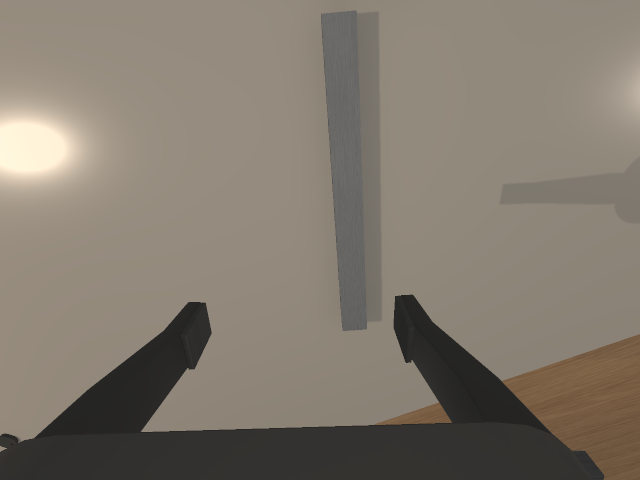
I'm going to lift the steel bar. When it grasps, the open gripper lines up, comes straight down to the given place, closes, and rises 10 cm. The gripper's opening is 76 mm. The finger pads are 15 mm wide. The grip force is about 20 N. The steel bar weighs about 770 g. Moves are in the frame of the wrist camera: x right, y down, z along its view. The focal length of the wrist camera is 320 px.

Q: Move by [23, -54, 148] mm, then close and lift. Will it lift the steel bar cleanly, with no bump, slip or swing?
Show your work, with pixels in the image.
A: Open fingertips: [294, 214] and [381, 211]
Their height above the table: 9 mm
Way in: clear.
The fingers overlap it by 6 mm from their tips.
Width at the pads: 23 mm
Once gripped, the pads press on it head-on.
Weight: about 770 g
Center of mass: [347, 198], 12 mm horizontally from the middle of where it's gripped
The pads can hold that.
Answer: Yes

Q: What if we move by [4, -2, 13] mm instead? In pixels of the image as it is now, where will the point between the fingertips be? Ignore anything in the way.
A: [312, 303]

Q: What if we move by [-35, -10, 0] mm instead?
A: [216, 289]
